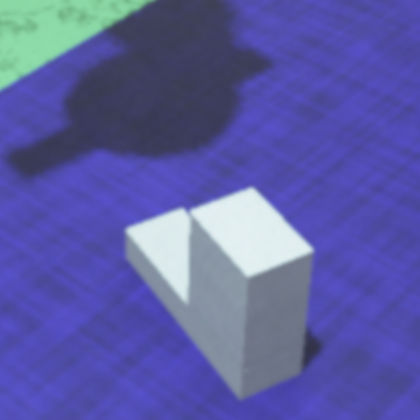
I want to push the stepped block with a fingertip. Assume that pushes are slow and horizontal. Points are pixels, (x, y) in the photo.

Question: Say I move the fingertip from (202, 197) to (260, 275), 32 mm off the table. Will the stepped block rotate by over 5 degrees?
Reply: Yes

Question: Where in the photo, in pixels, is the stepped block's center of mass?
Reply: (230, 287)
